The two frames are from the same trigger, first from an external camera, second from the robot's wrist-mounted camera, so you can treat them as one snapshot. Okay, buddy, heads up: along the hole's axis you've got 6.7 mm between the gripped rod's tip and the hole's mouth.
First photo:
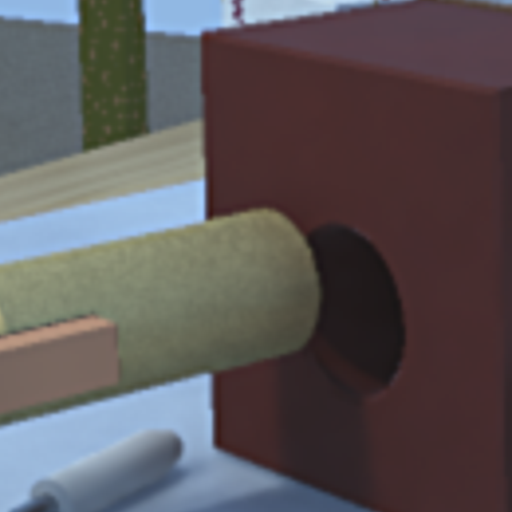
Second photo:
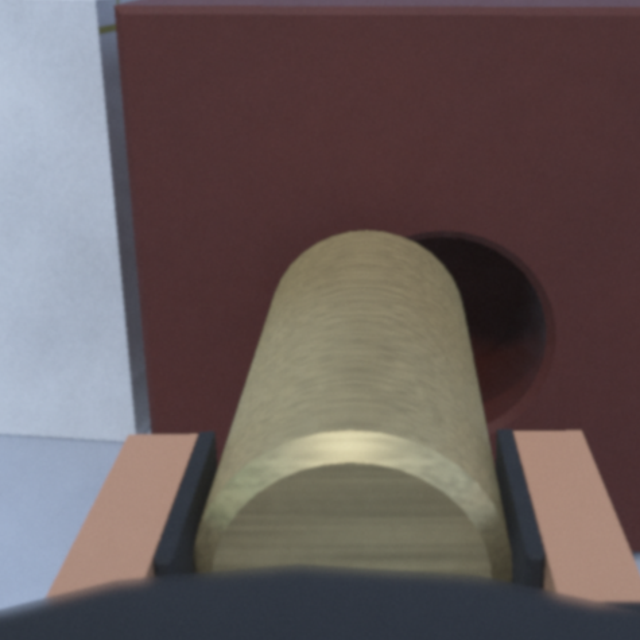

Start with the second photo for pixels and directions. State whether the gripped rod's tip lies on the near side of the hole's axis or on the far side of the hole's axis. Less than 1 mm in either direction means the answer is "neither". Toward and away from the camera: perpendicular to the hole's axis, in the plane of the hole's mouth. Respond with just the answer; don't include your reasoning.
near side
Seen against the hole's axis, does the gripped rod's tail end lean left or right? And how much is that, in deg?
0°
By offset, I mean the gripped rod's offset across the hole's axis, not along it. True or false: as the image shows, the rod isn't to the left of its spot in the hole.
False
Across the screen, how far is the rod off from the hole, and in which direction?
11.3 mm to the left
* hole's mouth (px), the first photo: (345,313)
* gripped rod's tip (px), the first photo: (281,279)
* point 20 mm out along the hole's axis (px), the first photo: (264,334)
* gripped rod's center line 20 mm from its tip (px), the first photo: (199,298)
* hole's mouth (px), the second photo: (441,342)
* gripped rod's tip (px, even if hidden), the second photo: (367,320)
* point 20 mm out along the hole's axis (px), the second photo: (449,391)
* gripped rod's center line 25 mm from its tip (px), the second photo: (364,384)
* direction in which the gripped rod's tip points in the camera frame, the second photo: [-0.02, -0.34, 0.94]
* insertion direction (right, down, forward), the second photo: [-0.03, -0.34, 0.94]
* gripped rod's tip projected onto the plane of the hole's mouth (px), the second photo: (368,306)
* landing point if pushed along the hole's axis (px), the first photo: (308,273)
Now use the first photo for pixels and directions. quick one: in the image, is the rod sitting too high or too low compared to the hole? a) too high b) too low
a
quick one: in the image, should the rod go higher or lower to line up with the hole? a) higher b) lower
b
